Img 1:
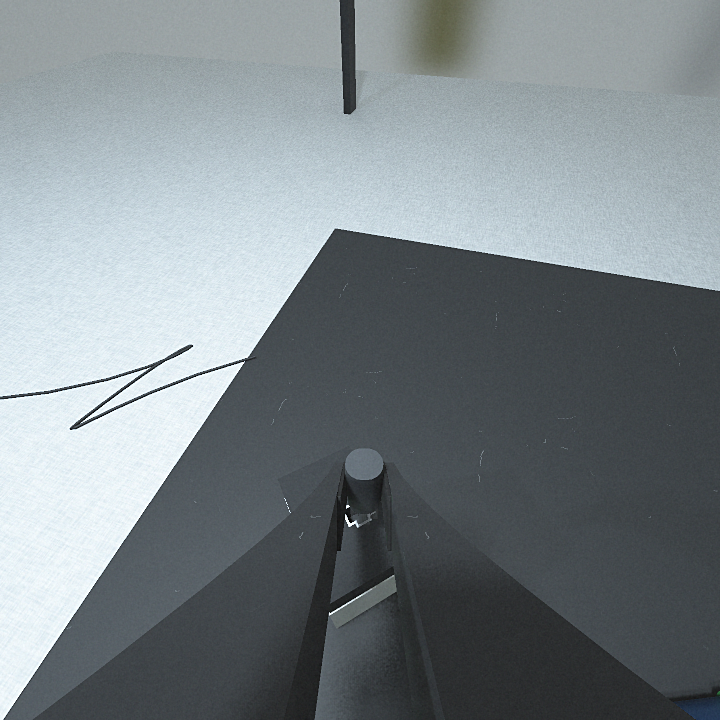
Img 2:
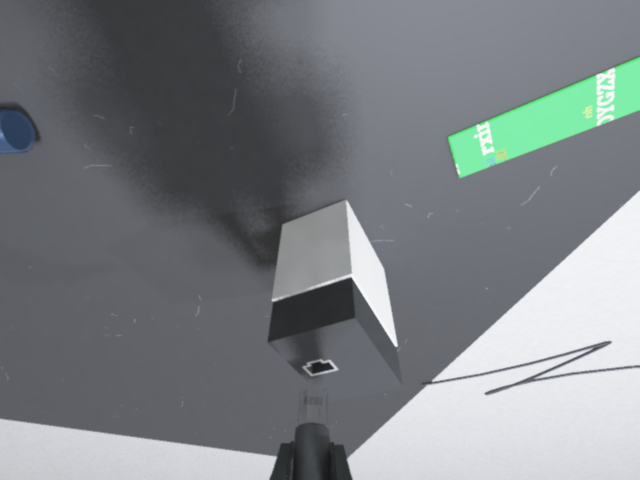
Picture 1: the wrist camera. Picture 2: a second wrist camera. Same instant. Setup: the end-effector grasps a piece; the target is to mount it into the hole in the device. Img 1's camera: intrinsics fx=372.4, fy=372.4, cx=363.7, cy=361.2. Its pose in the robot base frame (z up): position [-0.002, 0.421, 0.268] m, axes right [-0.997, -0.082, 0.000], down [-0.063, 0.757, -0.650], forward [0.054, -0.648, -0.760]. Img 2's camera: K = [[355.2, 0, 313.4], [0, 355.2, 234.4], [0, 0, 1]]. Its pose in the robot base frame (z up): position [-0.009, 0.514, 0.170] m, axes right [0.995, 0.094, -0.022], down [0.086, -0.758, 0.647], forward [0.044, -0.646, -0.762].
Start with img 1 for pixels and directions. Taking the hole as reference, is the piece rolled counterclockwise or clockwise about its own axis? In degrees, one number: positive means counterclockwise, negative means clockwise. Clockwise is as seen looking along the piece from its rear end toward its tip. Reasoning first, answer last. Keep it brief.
Across its tip, its midline runs from (351, 511) to (377, 511)
Matched to the hole, that would run from (352, 517) to (375, 505)
So it's rolled about 28° clockwise
Final answer: -28
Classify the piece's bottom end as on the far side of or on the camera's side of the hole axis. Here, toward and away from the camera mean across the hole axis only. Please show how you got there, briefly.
Img 1: tip at (364, 511), hole at (358, 510)
Img 2: tip at (313, 392), hole at (320, 368)
Let g be the gap along the axis, d the offset away from img 1's camera, and s the offset to the right in img 1
s ≈ 2.8 mm
In img 1 it looks -0.5 mm out along the axis: 0.32 g + 0.95 d - 0.02 s = -0.5
In img 2 it looks 9.7 mm out along the axis: 0.87 g + 0.49 d = 9.7
Solving: g = 14.1 mm, d = -5.2 mm
Final answer: camera's side
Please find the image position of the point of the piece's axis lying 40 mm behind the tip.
(364, 474)
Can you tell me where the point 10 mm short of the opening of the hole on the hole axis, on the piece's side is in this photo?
(357, 503)
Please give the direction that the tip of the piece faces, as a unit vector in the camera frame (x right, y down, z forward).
[0.00, 0.65, 0.76]
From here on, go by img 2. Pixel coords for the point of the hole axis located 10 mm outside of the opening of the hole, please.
(320, 389)
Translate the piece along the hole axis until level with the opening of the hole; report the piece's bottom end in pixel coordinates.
(314, 362)
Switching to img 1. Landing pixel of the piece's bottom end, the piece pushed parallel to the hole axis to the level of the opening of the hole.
(364, 521)
